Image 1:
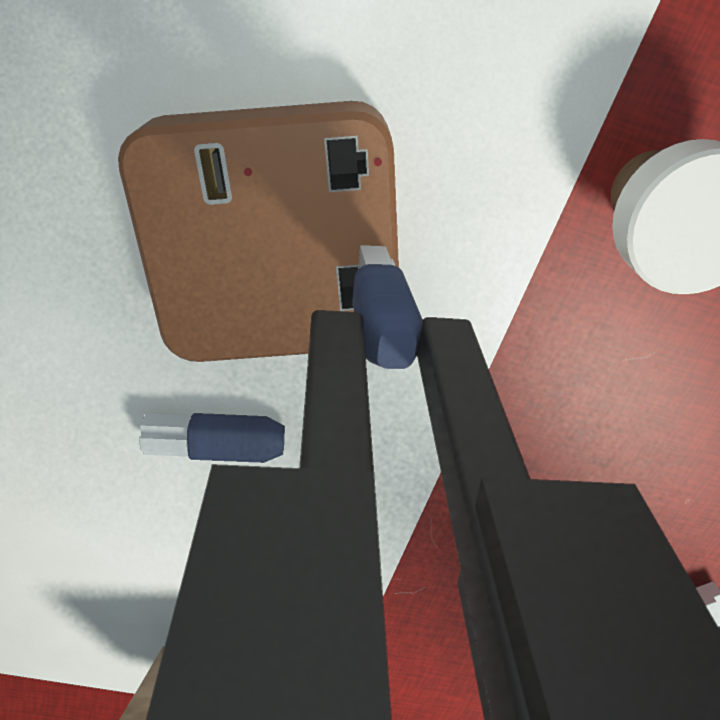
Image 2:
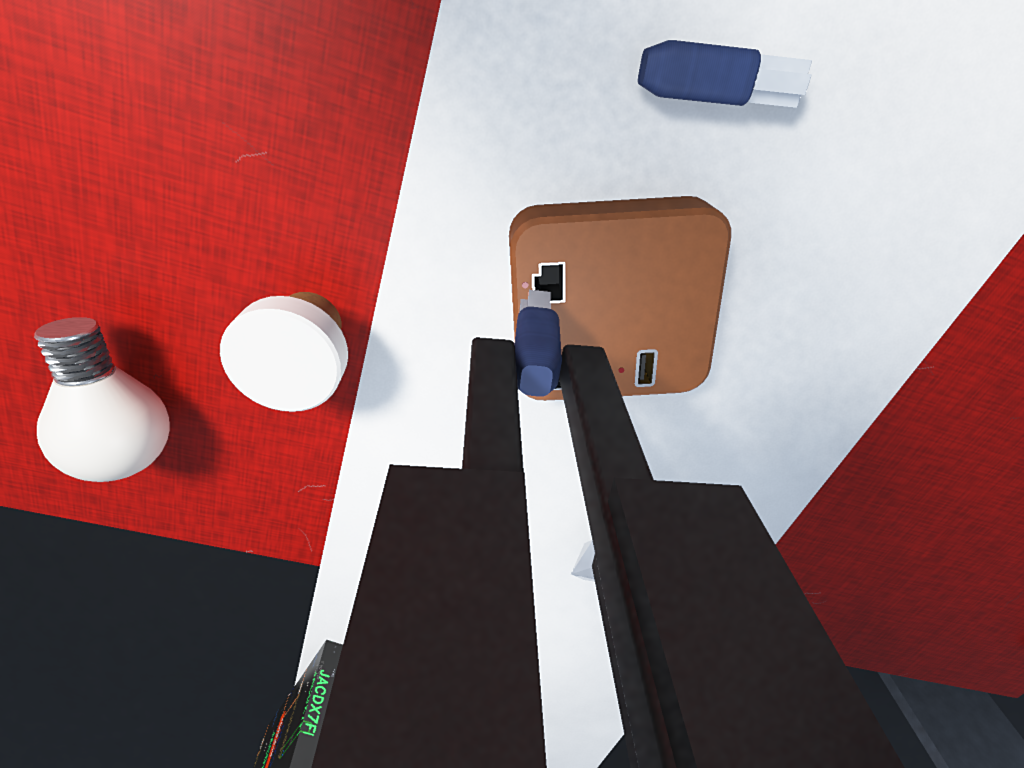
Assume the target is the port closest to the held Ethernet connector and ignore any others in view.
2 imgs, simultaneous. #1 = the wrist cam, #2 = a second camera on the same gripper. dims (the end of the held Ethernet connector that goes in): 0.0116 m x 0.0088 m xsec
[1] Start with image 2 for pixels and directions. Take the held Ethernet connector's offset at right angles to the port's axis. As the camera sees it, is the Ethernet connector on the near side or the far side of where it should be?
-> the far side

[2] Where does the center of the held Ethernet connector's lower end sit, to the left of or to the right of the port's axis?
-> left

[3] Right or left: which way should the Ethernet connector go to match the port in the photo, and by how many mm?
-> Right, 6.2 mm

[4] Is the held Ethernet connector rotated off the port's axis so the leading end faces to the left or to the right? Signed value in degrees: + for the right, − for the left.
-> 4

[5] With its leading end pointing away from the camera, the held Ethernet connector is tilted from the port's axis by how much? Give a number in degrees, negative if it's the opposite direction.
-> 1

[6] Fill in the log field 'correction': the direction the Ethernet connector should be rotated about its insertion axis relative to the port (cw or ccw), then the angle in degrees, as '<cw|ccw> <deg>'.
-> ccw 9
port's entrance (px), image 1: (353, 288)
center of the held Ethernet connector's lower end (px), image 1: (370, 266)
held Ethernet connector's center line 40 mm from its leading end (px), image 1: (393, 338)
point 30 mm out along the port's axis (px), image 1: (355, 340)
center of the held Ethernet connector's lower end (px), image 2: (537, 307)
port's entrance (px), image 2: (552, 283)
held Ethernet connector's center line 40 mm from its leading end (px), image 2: (536, 370)
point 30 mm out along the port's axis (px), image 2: (562, 323)
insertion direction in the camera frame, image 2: [-0.03, -0.52, 0.86]
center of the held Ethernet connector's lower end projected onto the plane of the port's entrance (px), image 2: (536, 304)
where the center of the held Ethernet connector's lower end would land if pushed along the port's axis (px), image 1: (370, 262)

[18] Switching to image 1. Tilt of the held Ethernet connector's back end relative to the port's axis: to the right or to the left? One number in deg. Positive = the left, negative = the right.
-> -4

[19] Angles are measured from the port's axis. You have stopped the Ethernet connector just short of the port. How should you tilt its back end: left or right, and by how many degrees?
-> Left, 4°
